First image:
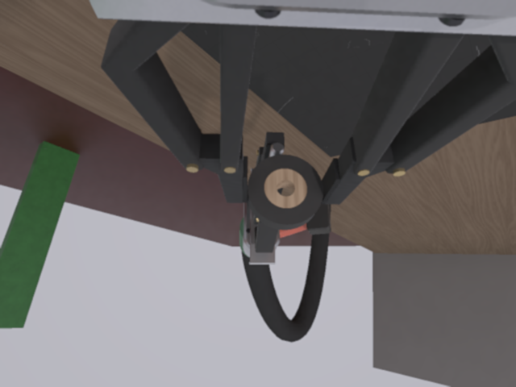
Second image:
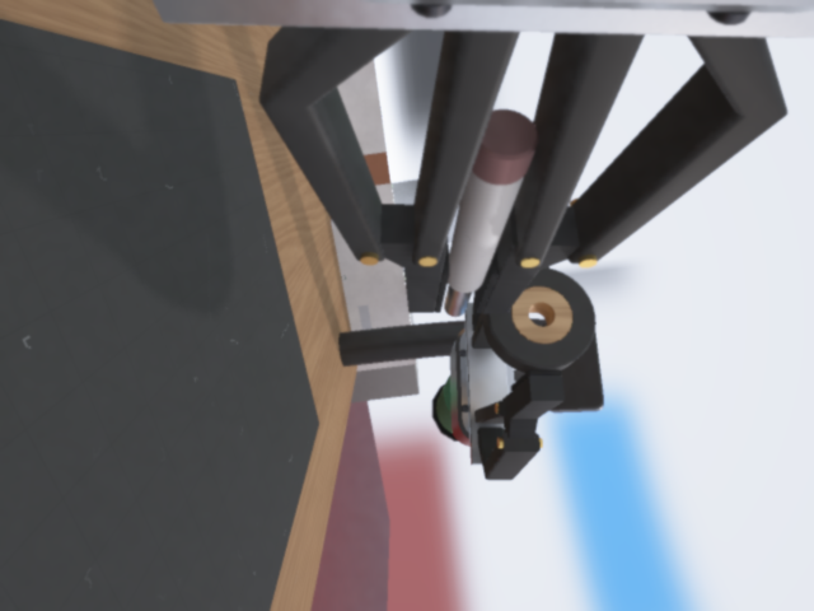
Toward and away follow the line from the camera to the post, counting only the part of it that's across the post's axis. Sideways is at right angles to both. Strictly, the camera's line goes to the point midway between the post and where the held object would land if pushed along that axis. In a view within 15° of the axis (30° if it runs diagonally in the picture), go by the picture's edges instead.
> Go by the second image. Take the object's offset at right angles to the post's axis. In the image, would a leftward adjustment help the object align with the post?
Yes
